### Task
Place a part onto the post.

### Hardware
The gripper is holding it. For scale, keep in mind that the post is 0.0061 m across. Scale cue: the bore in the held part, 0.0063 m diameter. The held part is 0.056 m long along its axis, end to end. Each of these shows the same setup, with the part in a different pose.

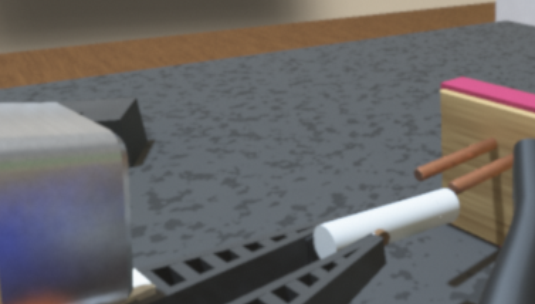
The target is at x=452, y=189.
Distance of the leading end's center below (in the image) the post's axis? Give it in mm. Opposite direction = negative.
5
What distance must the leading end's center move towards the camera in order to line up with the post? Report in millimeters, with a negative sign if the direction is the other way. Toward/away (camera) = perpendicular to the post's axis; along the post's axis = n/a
4
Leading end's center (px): x=448, y=205
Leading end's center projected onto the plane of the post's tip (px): x=452, y=202

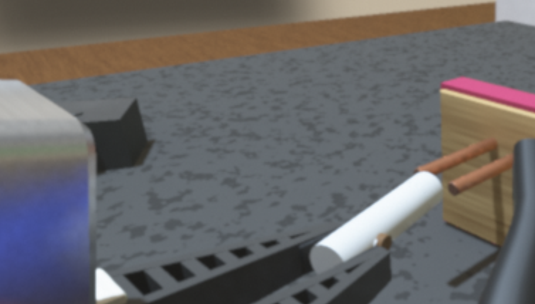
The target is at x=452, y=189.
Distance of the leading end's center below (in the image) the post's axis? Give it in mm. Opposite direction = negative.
-4
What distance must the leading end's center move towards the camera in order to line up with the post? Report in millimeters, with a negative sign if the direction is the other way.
-4
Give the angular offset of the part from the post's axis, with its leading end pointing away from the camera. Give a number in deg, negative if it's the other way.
12
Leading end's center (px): x=427, y=188
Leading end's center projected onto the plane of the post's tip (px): x=453, y=176

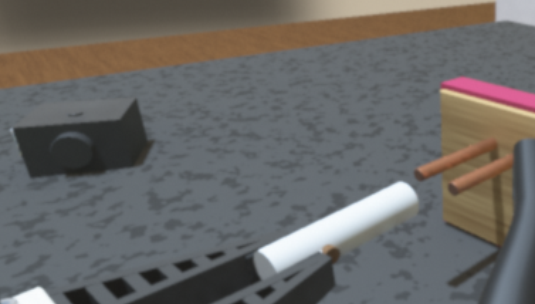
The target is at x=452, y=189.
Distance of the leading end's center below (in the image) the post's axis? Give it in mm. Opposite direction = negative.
-4
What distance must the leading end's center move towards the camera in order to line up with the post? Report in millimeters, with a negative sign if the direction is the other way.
-3
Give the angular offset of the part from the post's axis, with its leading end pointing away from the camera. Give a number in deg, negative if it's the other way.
-1
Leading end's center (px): x=406, y=199
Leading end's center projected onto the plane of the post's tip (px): x=451, y=178

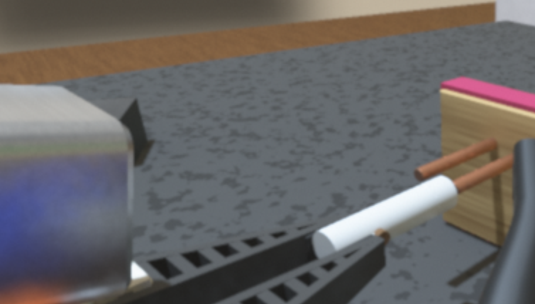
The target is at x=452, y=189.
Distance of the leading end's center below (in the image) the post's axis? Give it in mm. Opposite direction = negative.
0
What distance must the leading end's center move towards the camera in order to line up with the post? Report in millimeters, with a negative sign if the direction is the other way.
0
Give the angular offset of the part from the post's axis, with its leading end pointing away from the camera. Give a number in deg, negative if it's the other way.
0
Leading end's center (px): x=445, y=192
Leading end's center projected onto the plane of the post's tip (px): x=452, y=189

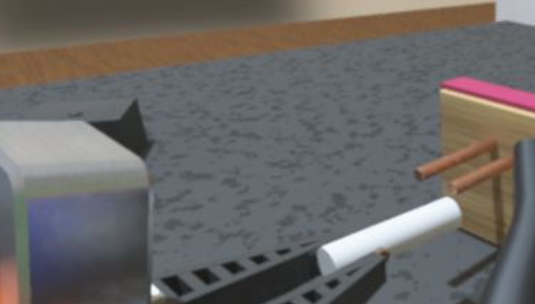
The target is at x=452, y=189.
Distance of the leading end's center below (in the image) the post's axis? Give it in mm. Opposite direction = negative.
8
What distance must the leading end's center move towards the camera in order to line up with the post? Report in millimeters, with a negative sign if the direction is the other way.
7
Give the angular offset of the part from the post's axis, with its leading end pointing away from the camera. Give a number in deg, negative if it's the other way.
-4
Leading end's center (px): x=451, y=213
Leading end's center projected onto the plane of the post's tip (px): x=452, y=212
